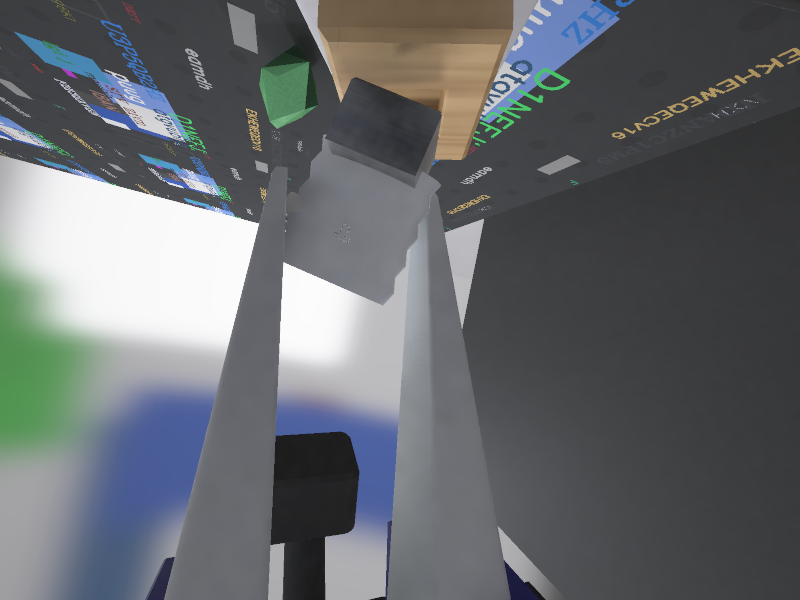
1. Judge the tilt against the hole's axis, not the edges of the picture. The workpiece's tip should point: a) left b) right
a
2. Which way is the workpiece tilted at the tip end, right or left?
Right
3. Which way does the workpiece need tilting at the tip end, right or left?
Left
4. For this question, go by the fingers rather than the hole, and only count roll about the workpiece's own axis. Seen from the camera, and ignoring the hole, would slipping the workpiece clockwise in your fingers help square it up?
Yes
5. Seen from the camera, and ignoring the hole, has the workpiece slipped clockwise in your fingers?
No
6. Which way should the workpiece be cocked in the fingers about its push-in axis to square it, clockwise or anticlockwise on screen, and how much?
clockwise, 22°
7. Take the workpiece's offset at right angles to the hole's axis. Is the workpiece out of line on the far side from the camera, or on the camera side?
On the camera side, 14.0 mm.
